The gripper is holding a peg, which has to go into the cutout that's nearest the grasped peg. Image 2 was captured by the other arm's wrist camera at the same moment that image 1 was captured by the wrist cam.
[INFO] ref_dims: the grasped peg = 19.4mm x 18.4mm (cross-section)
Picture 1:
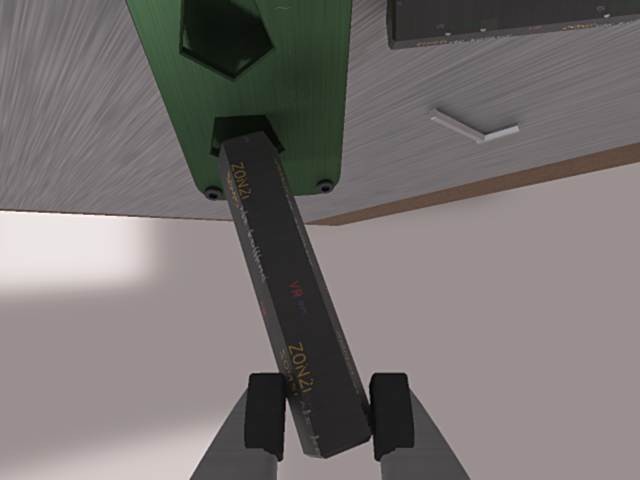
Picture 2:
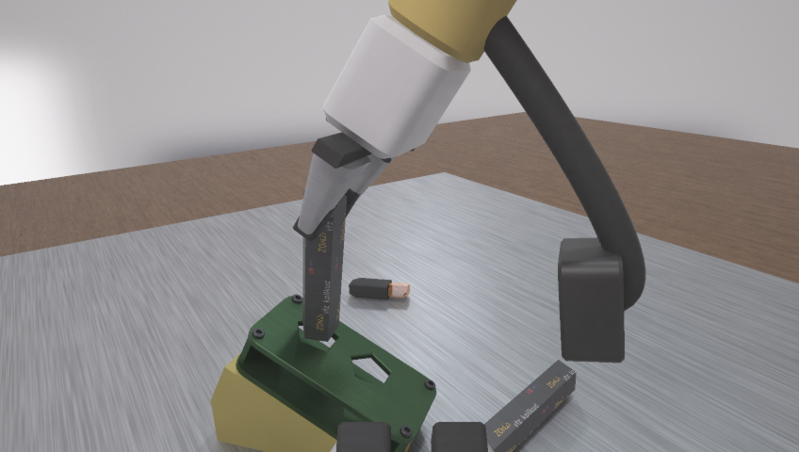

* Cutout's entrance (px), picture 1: [245, 142]
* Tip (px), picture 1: [245, 149]
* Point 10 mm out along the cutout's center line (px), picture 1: [245, 165]
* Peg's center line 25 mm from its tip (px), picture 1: [269, 220]
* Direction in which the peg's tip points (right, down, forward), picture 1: [-0.33, -0.89, 0.31]
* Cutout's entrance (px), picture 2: [317, 334]
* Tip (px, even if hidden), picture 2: [319, 329]
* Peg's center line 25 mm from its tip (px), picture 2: [320, 295]
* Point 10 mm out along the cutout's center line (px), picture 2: [324, 320]
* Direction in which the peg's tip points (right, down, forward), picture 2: [-0.10, 0.79, 0.61]
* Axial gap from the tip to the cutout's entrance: 2.9 mm
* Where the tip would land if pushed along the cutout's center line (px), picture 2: [317, 333]
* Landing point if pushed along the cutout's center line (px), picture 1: [245, 142]
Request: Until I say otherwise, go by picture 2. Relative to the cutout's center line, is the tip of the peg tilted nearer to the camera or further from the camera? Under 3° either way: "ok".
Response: Further
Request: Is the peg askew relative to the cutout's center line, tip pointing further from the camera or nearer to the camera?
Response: Further
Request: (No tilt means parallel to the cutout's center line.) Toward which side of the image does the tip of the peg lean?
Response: Right
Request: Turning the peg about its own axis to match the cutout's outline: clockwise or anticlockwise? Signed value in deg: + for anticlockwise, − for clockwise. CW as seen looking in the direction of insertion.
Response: 0
